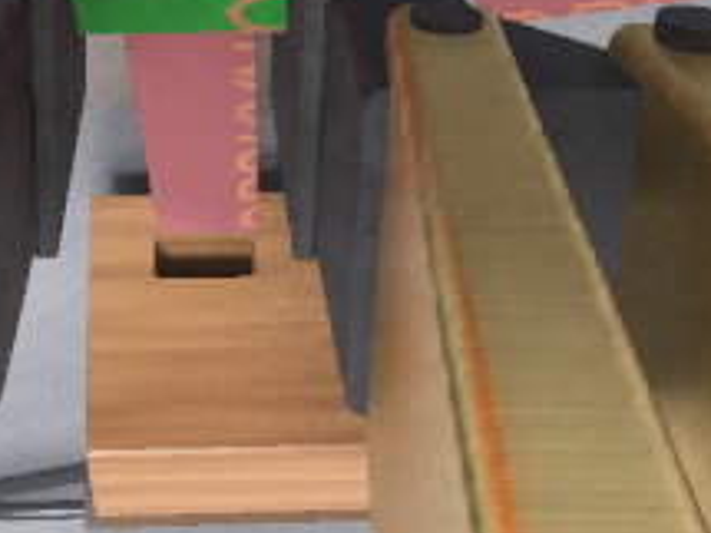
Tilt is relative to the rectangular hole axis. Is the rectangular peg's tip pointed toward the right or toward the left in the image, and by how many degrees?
Toward the right, 4°

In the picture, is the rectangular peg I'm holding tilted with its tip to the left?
No
